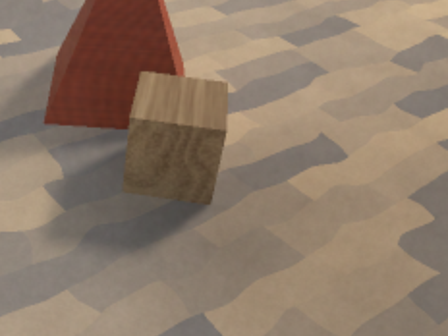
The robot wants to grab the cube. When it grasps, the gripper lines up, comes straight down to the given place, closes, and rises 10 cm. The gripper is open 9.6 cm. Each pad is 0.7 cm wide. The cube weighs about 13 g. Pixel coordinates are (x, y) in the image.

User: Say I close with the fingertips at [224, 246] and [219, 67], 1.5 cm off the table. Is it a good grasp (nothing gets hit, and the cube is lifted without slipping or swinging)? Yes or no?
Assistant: Yes
